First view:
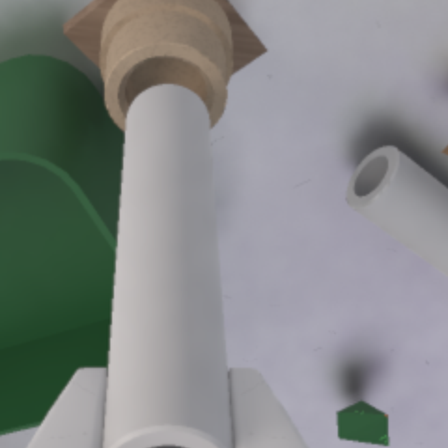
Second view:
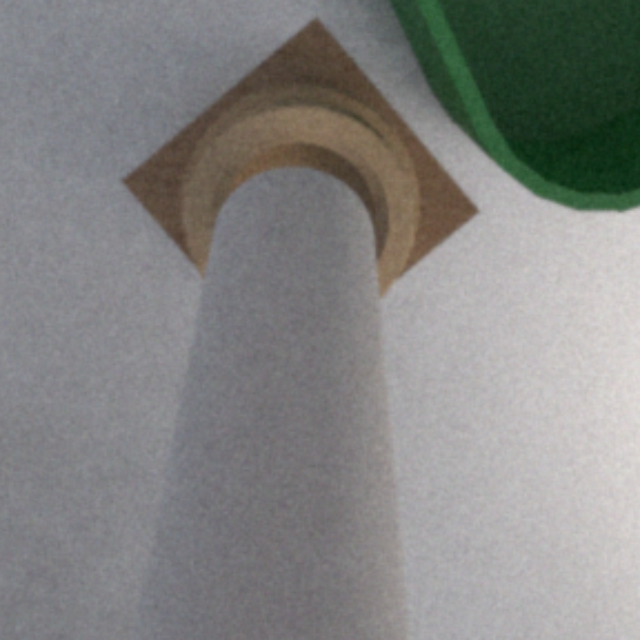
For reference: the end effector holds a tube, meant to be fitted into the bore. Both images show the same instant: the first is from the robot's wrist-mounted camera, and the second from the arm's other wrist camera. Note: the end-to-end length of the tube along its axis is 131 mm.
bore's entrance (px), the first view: (165, 97)
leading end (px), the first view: (167, 124)
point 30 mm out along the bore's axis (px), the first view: (164, 169)
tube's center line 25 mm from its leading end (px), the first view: (167, 169)
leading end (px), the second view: (293, 242)
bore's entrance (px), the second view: (299, 219)
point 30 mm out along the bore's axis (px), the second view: (297, 255)
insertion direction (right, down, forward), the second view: [-0.01, -0.12, 0.99]
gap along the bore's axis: 13.2 mm
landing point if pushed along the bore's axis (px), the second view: (295, 227)
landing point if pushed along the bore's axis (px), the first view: (168, 94)
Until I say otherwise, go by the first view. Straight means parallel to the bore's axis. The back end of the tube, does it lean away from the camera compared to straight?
No
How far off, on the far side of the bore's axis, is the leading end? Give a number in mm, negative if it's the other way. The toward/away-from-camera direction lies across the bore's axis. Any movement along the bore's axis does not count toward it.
-1.2
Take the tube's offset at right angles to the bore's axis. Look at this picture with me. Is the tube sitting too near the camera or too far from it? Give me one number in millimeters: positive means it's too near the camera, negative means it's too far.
+1.2 mm
